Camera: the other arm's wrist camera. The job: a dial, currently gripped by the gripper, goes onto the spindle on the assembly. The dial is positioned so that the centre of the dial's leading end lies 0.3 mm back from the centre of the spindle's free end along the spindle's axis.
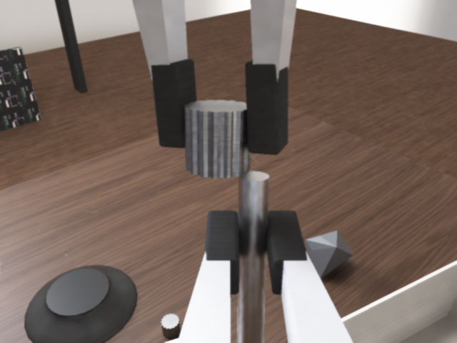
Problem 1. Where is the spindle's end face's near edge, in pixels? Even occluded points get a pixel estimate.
(254, 181)

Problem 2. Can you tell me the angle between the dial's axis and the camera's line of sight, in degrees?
71

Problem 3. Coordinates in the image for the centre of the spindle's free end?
(253, 176)

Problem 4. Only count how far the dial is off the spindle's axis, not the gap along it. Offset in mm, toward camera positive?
-5.5 mm

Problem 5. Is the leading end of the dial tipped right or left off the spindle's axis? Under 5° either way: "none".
none

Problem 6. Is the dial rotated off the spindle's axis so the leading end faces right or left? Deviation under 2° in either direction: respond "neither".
neither

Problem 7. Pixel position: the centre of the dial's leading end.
(218, 167)

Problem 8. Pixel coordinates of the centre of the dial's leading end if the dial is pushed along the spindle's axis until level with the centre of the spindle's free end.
(218, 168)

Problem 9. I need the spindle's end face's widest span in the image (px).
31

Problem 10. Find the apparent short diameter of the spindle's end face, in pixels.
10

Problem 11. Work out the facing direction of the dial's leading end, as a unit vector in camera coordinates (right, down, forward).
[-0.02, 0.94, 0.33]

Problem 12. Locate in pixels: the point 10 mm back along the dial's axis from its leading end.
(218, 128)
